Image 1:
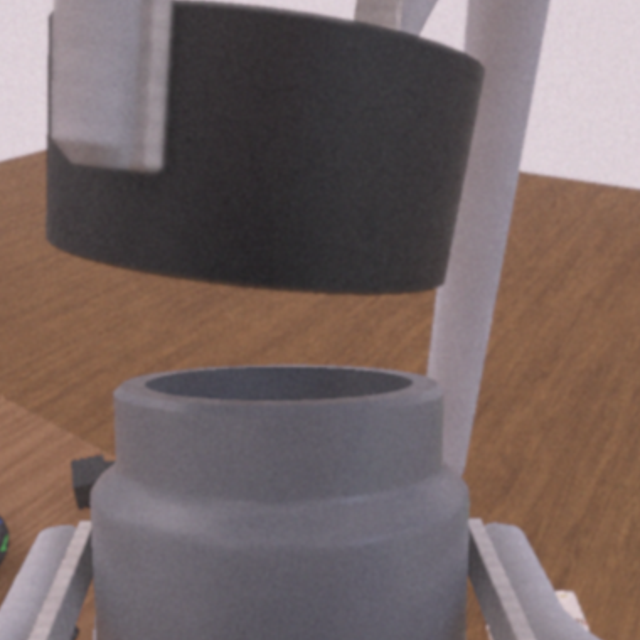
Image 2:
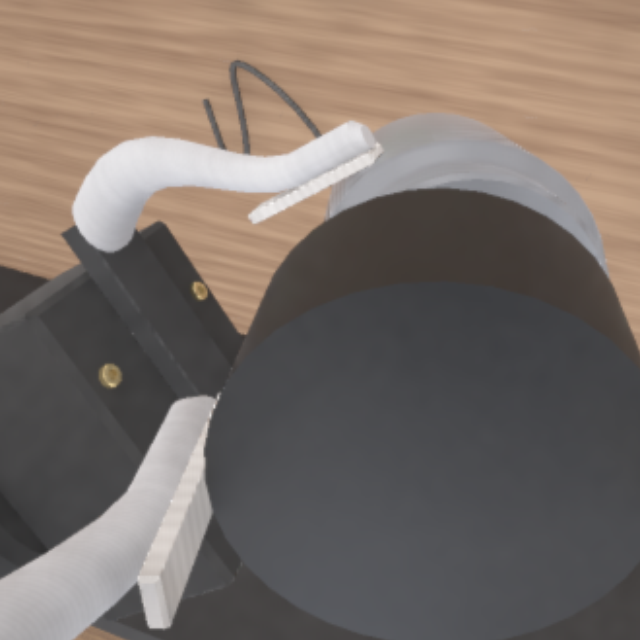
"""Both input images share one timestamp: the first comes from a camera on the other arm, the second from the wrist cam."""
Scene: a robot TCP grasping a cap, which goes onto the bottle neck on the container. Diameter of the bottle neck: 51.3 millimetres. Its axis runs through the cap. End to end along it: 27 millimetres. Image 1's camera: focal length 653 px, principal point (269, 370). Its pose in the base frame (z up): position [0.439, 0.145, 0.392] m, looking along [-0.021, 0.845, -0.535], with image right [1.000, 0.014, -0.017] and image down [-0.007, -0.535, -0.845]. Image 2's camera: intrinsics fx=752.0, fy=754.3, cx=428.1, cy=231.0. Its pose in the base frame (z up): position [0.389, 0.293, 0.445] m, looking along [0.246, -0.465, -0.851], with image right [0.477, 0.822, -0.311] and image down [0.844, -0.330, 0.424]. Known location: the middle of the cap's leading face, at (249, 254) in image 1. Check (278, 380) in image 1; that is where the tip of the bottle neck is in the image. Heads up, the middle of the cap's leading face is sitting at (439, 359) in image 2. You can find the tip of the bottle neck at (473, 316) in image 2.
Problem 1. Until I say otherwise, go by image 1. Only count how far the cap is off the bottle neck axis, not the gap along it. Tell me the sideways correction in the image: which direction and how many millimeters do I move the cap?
Right, 4.2 mm
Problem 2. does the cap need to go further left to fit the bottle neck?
no
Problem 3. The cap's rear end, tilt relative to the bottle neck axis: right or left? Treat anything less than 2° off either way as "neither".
right
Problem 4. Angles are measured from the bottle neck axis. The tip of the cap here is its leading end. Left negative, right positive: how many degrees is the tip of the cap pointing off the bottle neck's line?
-7°
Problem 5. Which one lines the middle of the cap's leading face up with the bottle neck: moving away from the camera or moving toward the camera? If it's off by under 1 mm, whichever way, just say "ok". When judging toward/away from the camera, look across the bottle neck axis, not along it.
away
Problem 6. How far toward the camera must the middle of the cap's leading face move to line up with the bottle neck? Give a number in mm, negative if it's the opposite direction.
-6.6
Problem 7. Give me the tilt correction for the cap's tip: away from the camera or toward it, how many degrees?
Toward the camera, 11°
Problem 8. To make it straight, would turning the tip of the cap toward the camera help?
Yes
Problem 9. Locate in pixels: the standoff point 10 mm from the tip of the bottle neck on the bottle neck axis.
(277, 317)
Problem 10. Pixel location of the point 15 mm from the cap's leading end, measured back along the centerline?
(260, 146)
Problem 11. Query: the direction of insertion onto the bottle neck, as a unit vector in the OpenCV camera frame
[0.01, 0.99, 0.11]
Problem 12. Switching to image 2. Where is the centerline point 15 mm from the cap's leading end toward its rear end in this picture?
(438, 424)
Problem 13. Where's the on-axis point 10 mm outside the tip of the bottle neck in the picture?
(481, 337)
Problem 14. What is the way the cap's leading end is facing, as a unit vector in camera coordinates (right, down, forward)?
[0.02, -0.42, 0.91]
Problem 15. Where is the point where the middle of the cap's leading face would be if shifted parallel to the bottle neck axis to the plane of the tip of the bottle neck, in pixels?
(429, 315)
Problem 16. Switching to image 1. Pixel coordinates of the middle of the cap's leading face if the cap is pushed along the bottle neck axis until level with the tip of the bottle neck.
(250, 386)
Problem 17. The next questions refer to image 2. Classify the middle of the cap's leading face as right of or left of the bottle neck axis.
left
